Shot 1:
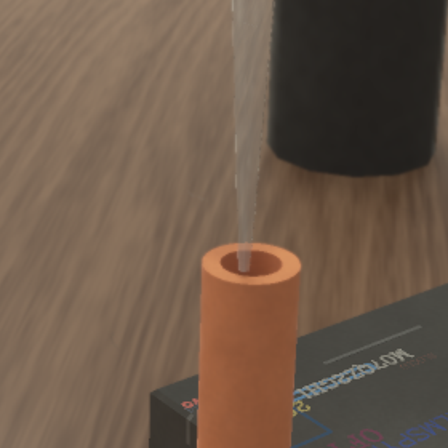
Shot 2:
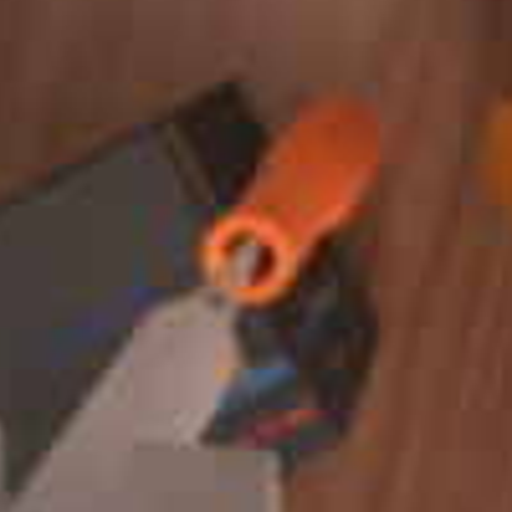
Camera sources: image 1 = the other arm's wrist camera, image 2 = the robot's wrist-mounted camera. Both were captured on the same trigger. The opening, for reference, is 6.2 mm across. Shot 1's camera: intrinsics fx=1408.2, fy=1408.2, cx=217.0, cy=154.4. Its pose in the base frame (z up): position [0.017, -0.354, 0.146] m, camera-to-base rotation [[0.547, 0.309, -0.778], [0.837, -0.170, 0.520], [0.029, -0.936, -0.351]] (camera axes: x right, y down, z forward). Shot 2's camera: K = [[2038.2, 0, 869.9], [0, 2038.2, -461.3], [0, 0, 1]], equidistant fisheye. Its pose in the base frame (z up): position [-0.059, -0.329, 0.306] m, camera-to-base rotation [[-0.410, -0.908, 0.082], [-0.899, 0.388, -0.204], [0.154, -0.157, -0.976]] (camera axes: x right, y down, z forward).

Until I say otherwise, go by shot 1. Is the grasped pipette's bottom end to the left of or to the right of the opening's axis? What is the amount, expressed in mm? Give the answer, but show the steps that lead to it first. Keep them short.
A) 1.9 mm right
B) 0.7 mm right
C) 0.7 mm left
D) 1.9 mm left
Tip at [243, 269], opening at [251, 263]
Gap along the axis ≈ 0.7 mm
Pushed straight in, it lands at [243, 276]
Its miss has a component of 7.1 px left
Scale that way ≈ 10.26 px/mm
Offset = 7.1 / 10.26 = 0.7 mm
=> C
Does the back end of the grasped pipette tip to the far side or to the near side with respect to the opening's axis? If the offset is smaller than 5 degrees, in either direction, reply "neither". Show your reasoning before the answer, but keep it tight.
Tip at [243, 269]
20 mm back along its center line: [250, 67]
If it were straight, that would be at [251, 71]
The difference has a component of 3.9 px to the far side
At about 3.2 px/mm, that's 3.9 / 3.2 = 1.2 mm
Its back end leans asin(1.2 / 20) = 3° that way, so its tip points to the near side
=> neither
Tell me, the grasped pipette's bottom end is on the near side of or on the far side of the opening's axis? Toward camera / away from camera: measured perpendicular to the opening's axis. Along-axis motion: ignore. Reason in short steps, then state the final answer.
Shot 1: tip at [243, 269], opening at [251, 263]
Shot 2: tip at [258, 234], opening at [248, 258]
Let g be the gap along the axis, d the offset away from shot 1's camera, and s the offset to the right in shot 1
s ≈ -0.7 mm
In shot 1 it looks -0.7 mm out along the axis: 0.91 g + 0.42 d = -0.7
In shot 2 it looks -2.8 mm out along the axis: 0.24 g + 0.87 d + 0.43 s = -2.8
Solving: g = 0.6 mm, d = -3.0 mm
=> Near side
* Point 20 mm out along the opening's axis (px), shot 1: [259, 68]
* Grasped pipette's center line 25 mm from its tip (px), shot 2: [220, 295]
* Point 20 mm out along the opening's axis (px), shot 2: [218, 296]
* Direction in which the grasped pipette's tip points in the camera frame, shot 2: [-0.15, 0.10, 0.98]
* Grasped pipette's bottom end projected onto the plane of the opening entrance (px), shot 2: [259, 232]
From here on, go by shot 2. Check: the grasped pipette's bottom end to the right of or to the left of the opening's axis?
Right
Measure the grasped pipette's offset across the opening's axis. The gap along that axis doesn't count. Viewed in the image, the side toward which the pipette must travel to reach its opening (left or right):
Left
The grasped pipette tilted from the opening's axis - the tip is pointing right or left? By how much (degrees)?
0 degrees
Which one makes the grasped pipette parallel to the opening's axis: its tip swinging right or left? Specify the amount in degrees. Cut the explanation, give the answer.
0 degrees
